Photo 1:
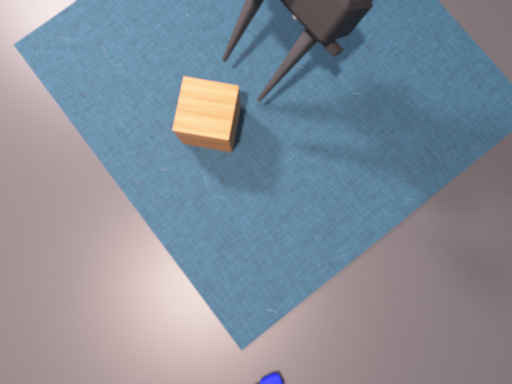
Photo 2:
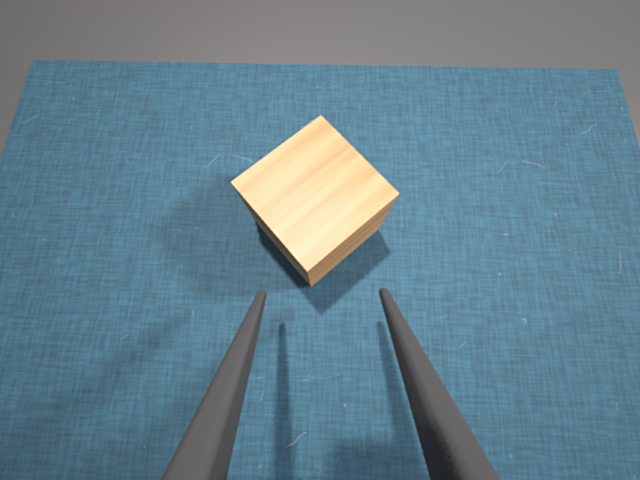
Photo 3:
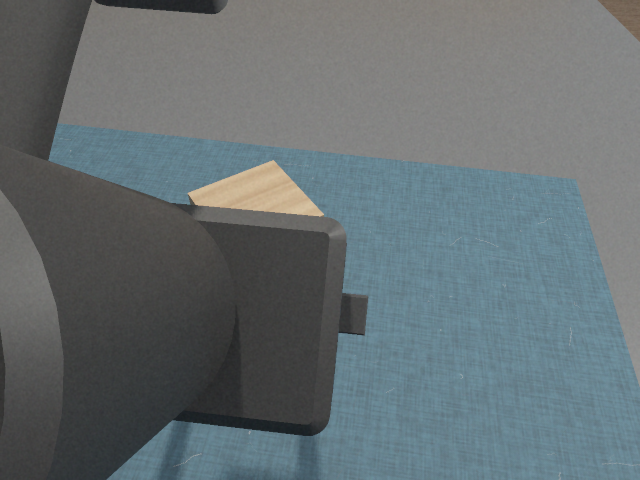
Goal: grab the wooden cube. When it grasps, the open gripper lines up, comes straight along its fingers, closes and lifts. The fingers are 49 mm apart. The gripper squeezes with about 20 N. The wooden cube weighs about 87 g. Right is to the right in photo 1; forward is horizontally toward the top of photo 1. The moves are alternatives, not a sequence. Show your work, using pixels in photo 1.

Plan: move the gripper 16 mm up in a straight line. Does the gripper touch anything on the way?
Path of the gripper's tip: (241, 80) to (240, 73)
Height above the table: 42 mm to 58 mm
Nothing is in the way.
Answer: No

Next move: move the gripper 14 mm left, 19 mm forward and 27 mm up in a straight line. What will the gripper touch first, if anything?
Path of the gripper's tip: (241, 80) to (224, 47)
Height above the table: 42 mm to 70 mm
Nothing is in the way.
Answer: Nothing
